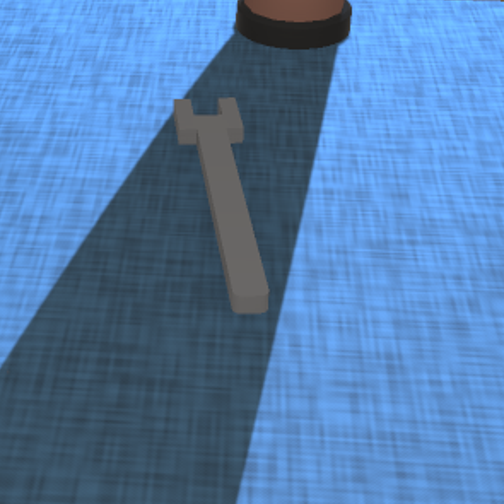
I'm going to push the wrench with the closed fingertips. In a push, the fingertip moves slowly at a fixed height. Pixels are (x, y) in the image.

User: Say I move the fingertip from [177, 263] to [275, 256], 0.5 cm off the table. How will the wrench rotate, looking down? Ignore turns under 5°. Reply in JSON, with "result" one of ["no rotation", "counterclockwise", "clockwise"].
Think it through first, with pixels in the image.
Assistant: In the image, it goes mostly right.
The center of mass is at [222, 182].
The push's line passes below the center of mass.
Pushing right, below the center of mass, turns it counterclockwise.
Answer: {"result": "counterclockwise"}
